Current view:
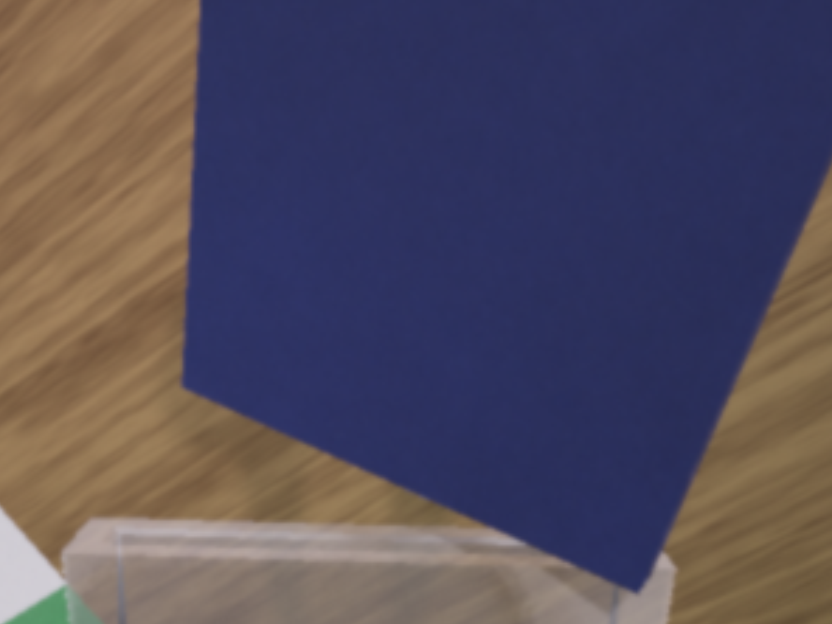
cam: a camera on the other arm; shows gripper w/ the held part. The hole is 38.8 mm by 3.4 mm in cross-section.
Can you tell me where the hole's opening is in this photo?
(369, 542)
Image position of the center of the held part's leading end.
(400, 477)
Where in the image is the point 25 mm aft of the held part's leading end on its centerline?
(484, 91)
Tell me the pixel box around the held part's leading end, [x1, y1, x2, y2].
[181, 379, 650, 596]
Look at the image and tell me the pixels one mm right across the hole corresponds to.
13.2
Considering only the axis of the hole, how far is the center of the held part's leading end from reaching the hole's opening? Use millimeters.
5.1 mm
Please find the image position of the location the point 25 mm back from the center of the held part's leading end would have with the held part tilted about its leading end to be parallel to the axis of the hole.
(416, 80)
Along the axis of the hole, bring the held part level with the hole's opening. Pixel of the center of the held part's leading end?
(397, 544)
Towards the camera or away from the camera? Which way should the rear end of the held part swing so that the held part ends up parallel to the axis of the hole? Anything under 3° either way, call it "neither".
away
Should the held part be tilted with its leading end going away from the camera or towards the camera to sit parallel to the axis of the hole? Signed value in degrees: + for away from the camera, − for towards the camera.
-15
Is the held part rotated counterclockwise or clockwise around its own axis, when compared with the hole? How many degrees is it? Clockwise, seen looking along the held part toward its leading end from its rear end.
clockwise, 29°
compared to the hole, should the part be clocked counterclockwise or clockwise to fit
counterclockwise
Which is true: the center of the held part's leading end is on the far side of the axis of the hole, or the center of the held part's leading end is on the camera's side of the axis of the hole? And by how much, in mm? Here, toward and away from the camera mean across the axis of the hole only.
camera's side, 0.3 mm
